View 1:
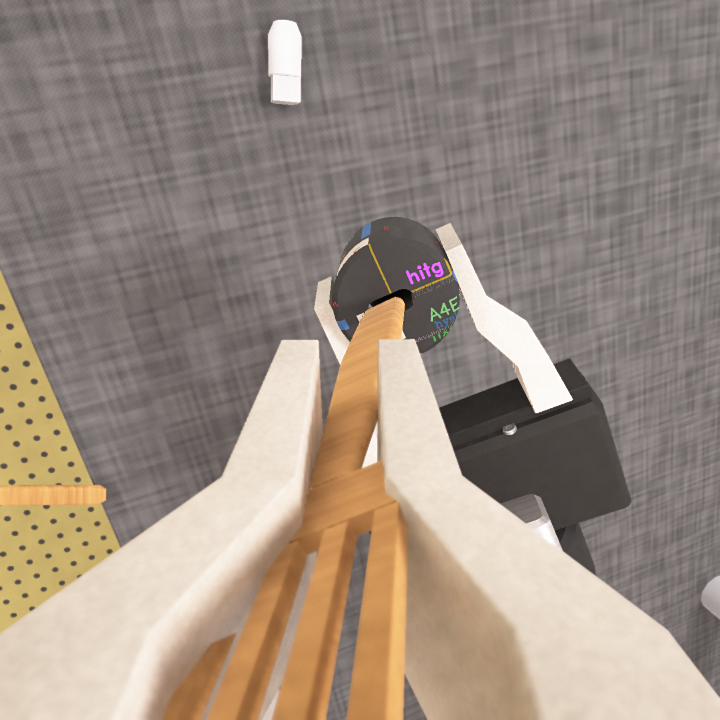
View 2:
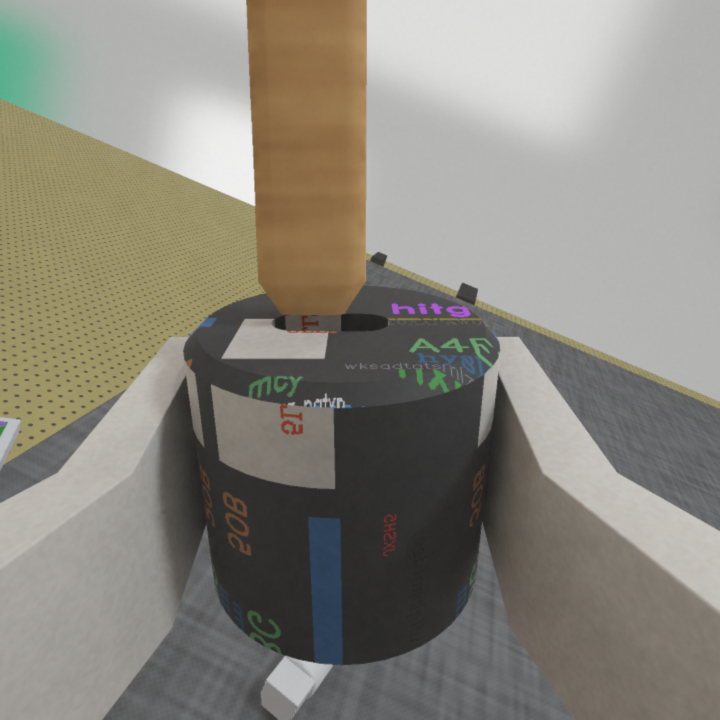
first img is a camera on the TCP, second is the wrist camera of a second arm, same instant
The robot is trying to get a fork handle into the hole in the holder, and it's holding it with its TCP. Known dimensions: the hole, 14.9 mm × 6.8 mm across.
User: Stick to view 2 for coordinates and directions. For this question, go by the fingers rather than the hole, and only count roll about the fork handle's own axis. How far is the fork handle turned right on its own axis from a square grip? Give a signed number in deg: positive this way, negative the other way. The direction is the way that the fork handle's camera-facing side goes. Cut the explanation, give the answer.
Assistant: 26

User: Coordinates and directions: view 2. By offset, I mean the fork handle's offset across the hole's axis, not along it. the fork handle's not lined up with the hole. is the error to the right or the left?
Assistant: to the left

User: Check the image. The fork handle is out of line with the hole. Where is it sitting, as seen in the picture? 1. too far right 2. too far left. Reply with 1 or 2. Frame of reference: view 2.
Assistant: 2

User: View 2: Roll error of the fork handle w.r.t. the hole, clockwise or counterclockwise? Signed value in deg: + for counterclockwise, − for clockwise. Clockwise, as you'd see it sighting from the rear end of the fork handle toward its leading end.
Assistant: 2

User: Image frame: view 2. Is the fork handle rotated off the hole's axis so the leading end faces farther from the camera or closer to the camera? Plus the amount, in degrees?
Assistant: closer, 9 degrees

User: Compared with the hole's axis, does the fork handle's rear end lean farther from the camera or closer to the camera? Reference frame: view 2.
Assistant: farther
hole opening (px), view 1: (391, 304)
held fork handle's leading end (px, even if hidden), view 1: (384, 309)
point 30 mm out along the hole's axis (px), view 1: (393, 342)
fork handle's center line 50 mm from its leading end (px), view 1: (371, 352)
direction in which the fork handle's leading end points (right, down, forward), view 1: [0.10, -0.28, 0.96]
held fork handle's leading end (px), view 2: (312, 313)
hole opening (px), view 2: (330, 322)
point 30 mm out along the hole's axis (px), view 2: (324, 51)
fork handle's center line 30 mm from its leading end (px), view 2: (307, 47)
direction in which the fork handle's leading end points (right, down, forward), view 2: [0.00, 0.97, 0.24]
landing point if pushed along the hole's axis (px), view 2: (313, 322)
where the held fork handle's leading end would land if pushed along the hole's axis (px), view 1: (384, 307)
